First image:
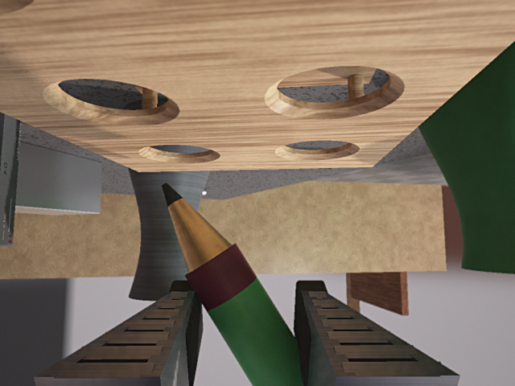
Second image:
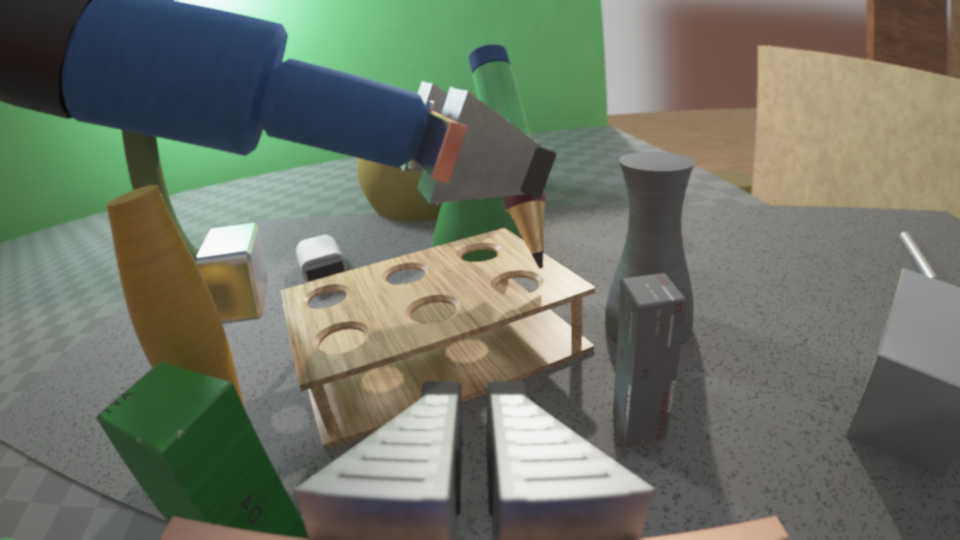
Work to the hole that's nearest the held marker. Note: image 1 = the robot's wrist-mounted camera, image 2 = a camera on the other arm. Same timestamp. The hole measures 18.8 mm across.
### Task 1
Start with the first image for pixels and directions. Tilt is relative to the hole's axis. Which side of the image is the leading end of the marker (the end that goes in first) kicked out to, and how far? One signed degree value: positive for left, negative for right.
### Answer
32°
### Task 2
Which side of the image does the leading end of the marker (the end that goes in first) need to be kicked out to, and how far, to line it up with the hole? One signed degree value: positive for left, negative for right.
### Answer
-32°
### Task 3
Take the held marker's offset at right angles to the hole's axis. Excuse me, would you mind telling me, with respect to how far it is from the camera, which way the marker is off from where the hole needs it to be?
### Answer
Too far from the camera
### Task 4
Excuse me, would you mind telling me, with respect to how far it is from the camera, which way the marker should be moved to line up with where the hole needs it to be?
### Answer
Nearer the camera
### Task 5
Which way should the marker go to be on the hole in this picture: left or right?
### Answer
right
